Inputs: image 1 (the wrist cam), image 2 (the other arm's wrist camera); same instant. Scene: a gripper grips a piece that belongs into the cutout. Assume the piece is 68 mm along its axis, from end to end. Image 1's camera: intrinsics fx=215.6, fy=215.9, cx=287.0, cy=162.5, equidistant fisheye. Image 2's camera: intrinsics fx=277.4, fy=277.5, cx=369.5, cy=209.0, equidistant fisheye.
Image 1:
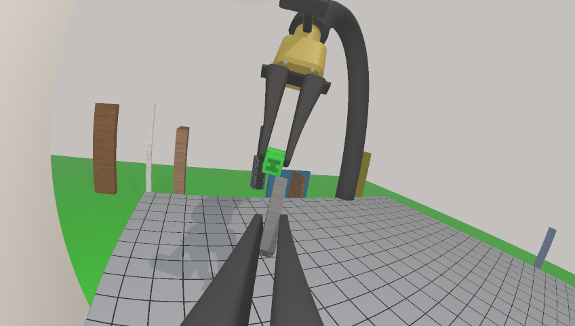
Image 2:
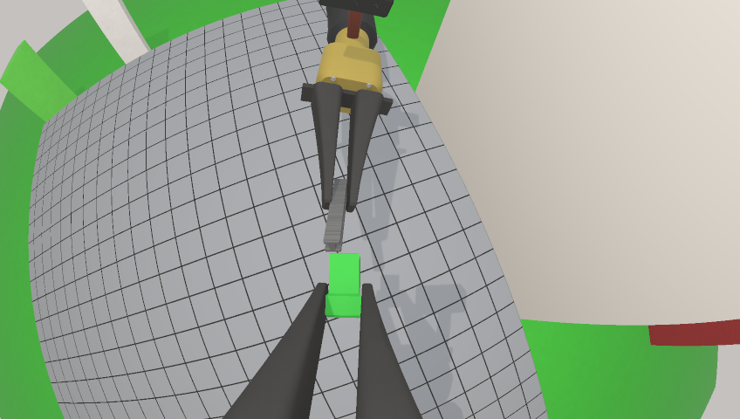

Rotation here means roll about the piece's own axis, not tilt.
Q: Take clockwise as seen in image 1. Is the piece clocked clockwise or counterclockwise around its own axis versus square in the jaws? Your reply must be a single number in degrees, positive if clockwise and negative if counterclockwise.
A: 15

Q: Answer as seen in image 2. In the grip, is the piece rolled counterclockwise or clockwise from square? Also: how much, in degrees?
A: counterclockwise, 15 degrees

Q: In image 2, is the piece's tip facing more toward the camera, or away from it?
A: toward
